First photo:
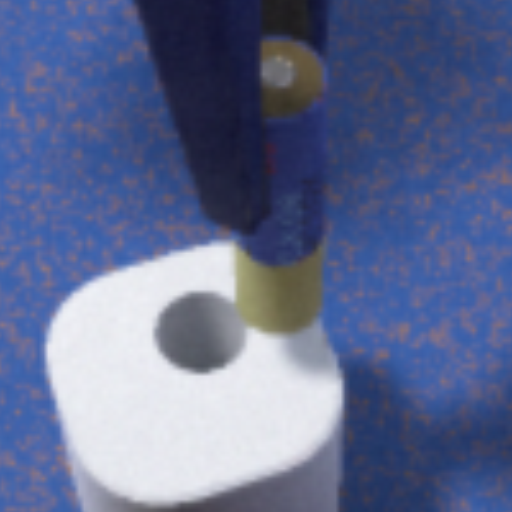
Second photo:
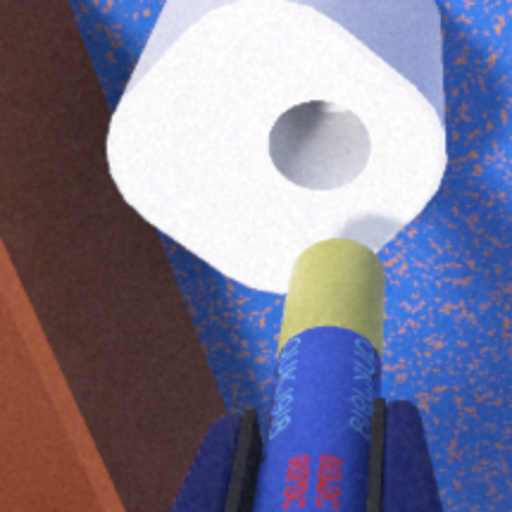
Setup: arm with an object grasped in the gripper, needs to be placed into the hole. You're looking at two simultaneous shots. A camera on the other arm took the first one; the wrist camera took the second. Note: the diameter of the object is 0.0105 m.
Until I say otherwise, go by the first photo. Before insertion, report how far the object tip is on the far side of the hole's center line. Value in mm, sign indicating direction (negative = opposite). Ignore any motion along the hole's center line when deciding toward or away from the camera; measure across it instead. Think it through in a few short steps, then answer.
The first photo: tip at (279, 300), hole at (201, 331)
The second photo: tip at (338, 276), hole at (319, 146)
Let g be the gap along the axis, d the offset away from the first photo's camera, and s the offset to the right in the first photo
s ≈ 9.8 mm
In the first photo it looks 3.0 mm out along the axis: 0.49 g + 0.87 d - 0.03 s = 3.0
In the second photo it looks 14.0 mm out along the axis: 0.48 g - 0.56 d + 0.68 s = 14.0
Solving: g = 11.9 mm, d = -2.9 mm
Answer: -2.9
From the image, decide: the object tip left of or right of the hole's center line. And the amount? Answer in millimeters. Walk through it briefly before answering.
Tip at (279, 300), hole at (201, 331)
Gap along the axis ≈ 12.0 mm
Pushed straight in, it lands at (279, 348)
Its miss has a component of 77.5 px right
Scale that way ≈ 7.93 px/mm
Offset = 77.5 / 7.93 = 9.8 mm
Answer: Right, 9.8 mm
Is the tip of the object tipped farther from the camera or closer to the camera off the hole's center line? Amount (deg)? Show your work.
If it were straight, the object would be seen about 30° from end-on
It's seen about 30° from end-on
Its back end leans 30 - 30 = 0°
Answer: 0 deg
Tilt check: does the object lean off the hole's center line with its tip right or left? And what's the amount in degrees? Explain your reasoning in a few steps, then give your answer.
Tip at (279, 300)
30 mm back along its center line: (277, 157)
If it were straight, that would be at (277, 157)
The difference has a component of 0.0 px right
At about 9.38 px/mm, that's 0.0 / 9.38 = 0.0 mm
Its back end leans asin(0.0 / 30) = 0° that way
Answer: 0 deg
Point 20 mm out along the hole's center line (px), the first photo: (194, 247)
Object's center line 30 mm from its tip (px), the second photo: (319, 464)
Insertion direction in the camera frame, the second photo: [-0.07, -0.45, 0.89]
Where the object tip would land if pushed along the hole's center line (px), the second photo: (343, 219)
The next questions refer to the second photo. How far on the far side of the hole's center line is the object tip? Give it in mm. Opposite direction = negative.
+9.5
